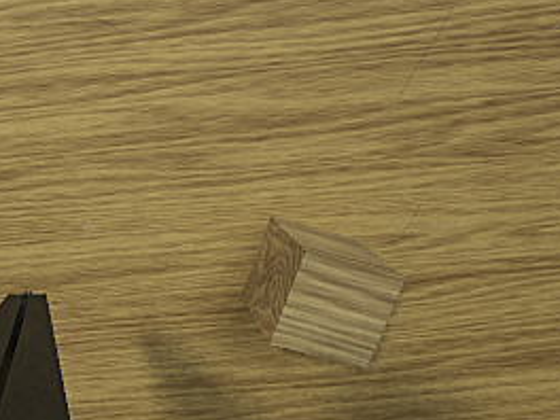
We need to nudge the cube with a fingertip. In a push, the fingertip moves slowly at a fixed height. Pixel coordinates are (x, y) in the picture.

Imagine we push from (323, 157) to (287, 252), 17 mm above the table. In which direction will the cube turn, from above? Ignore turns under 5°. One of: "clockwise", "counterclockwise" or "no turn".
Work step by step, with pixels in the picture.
In the picture, it goes mostly down.
The center of mass is at (315, 287).
The push's line passes left of the center of mass.
Pushing down, left of the center of mass, turns it counterclockwise.
Answer: counterclockwise
